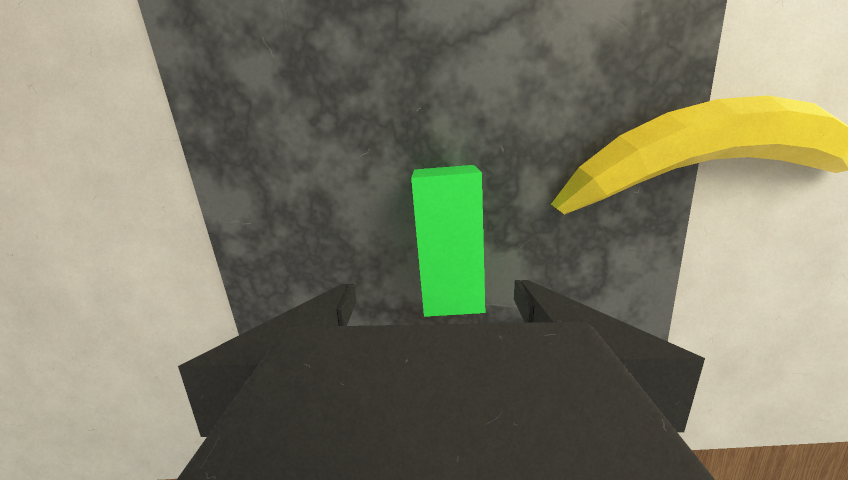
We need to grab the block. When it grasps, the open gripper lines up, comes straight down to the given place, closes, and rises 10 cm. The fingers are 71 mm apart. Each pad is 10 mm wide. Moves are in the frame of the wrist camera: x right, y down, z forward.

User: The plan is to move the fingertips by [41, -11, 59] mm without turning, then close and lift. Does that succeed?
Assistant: No.

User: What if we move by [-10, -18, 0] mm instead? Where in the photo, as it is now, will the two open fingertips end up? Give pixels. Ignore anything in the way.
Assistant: [332, 252] and [490, 248]

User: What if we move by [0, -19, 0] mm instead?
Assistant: [355, 249] and [513, 246]
